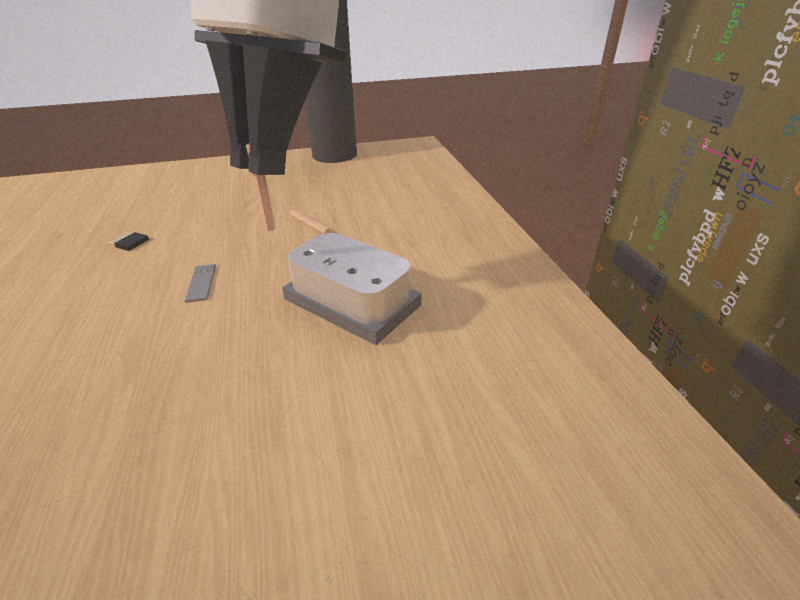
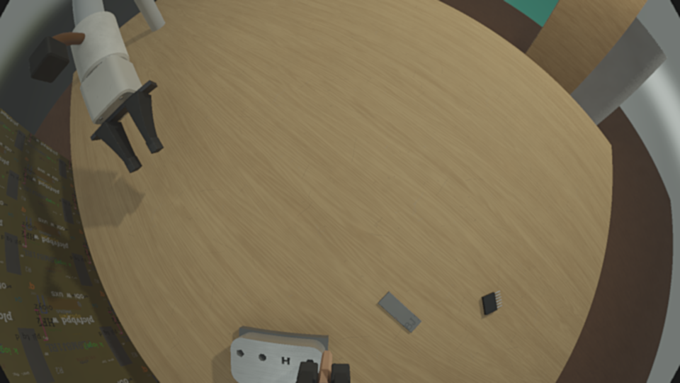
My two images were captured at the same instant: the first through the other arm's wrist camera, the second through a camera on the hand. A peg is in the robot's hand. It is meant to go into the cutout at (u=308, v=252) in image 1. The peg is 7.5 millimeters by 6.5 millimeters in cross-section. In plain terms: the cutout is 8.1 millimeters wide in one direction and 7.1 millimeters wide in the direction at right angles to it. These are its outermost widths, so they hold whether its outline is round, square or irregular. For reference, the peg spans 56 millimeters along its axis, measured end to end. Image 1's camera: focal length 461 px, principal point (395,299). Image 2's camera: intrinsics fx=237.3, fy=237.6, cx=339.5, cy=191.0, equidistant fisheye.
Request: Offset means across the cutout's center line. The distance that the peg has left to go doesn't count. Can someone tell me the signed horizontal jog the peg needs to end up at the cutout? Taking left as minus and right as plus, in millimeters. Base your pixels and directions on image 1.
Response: +22 mm
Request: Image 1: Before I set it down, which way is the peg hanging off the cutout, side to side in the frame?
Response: Left
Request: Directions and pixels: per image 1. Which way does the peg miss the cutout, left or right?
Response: left
